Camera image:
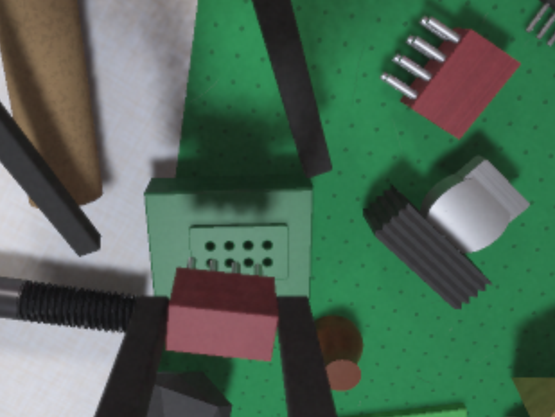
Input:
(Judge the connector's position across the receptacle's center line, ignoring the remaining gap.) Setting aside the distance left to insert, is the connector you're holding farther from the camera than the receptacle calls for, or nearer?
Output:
Nearer

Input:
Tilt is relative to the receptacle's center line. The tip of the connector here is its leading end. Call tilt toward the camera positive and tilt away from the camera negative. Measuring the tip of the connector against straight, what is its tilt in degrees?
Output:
+3°

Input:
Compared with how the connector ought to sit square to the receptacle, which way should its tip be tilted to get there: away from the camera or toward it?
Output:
Away from the camera

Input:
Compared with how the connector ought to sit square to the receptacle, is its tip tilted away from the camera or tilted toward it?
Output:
Toward it

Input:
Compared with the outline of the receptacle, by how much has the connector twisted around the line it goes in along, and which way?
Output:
Clockwise, 8°.

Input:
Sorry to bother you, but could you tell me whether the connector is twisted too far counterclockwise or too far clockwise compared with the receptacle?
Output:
Clockwise

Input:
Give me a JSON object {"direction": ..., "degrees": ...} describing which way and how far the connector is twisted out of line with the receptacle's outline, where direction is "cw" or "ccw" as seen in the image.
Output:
{"direction": "cw", "degrees": 8}

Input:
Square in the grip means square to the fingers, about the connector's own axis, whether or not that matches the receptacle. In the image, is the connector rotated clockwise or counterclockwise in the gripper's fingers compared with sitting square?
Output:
clockwise

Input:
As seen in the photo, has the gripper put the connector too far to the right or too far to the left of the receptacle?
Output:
It has put it too far to the left.

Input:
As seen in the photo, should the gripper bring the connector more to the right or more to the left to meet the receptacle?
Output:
It should bring it more to the right.

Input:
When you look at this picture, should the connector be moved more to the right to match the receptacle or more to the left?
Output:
right
